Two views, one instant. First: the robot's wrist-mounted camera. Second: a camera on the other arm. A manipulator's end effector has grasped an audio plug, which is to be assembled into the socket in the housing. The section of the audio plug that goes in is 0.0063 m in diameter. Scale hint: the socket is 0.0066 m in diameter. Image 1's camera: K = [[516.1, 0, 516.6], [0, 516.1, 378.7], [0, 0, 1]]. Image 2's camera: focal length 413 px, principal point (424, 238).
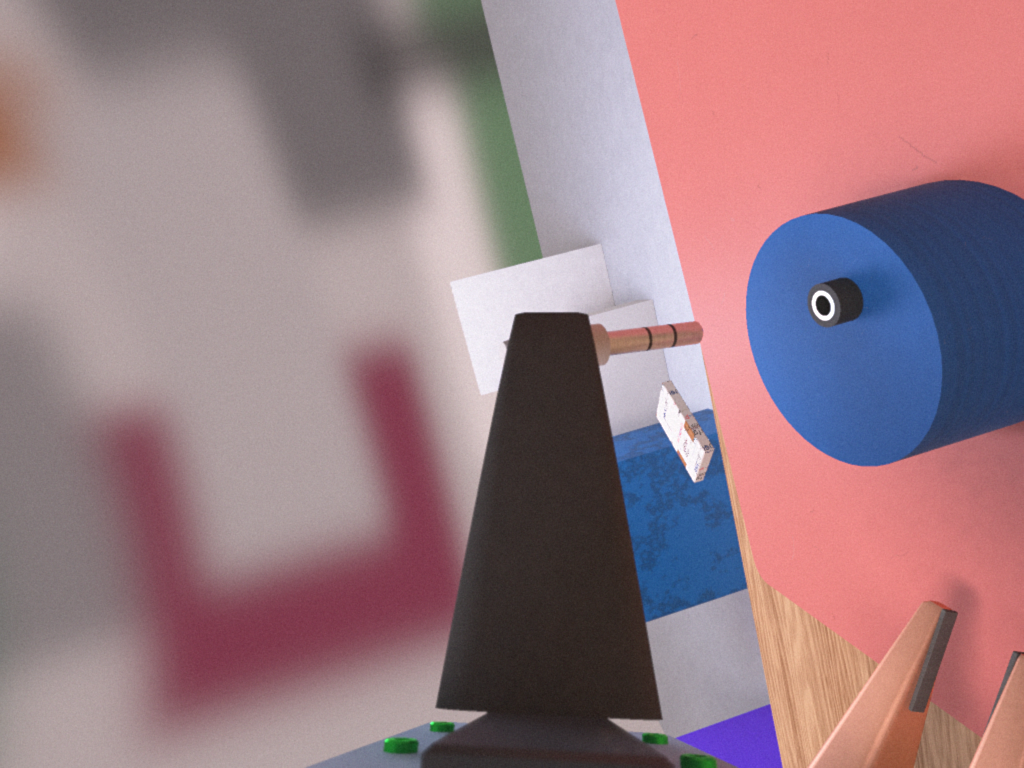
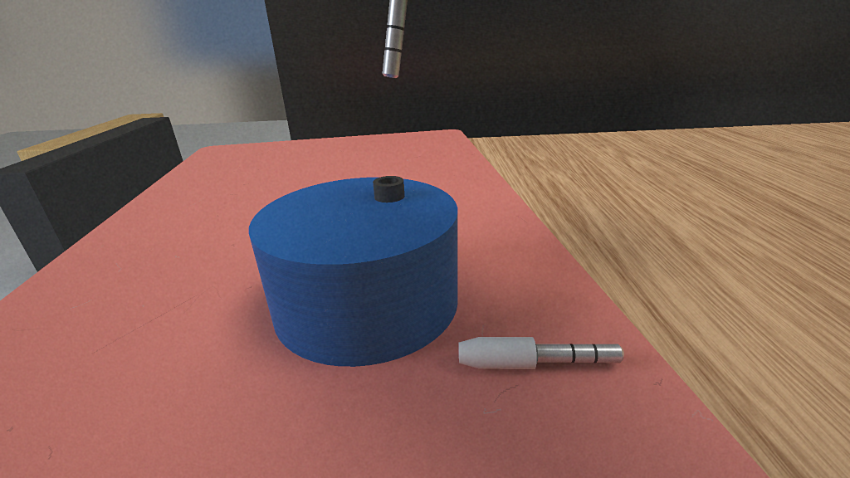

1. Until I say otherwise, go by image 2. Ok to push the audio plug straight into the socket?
Not yet. Swing the audio plug's rear end 11.1° left and 8.4° to the near side, pivoting on its tip. Shift the audio plug 4.0 mm left and 2.7 mm to the near side. Then guide it straight in.
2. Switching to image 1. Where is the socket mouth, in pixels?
(823, 305)
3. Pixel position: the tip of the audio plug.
(698, 332)
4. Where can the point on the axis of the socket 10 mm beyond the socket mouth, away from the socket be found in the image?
(791, 314)
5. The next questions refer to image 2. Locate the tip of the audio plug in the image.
(390, 77)
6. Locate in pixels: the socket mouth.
(388, 180)
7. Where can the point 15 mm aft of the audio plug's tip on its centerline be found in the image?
(394, 34)
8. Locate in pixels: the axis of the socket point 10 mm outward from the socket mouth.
(386, 157)
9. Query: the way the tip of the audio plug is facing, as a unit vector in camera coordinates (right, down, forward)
[-0.14, 0.94, 0.32]
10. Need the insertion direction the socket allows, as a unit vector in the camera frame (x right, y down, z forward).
[0.04, 0.88, 0.47]
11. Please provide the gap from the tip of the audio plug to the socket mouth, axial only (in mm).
40.5
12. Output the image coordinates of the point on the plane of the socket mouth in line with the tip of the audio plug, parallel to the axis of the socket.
(397, 178)
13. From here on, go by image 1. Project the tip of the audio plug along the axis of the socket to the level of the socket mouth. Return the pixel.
(831, 295)
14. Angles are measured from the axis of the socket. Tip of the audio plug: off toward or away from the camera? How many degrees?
Away, 12.0°
